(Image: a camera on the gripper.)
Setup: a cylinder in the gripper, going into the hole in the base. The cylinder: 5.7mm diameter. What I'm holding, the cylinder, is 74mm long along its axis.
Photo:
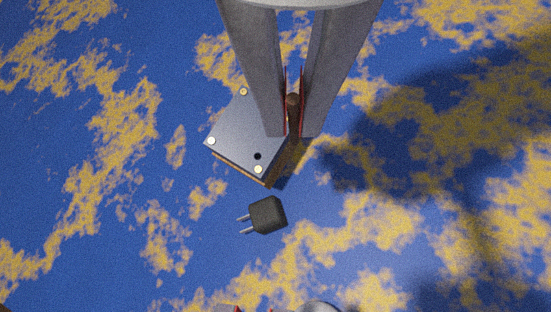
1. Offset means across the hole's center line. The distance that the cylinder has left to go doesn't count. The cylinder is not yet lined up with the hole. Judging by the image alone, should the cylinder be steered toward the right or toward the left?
Toward the left

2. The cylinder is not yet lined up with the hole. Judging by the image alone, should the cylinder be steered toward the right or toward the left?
Toward the left

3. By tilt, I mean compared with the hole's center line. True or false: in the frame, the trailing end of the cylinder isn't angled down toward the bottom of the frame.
True

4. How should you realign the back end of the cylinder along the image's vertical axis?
Tilt it down

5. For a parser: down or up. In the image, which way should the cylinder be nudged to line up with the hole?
up

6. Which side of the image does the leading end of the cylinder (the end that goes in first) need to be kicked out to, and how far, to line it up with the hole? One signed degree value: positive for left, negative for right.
3°

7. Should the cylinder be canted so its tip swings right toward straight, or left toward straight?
Left

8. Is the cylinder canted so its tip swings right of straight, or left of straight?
Right
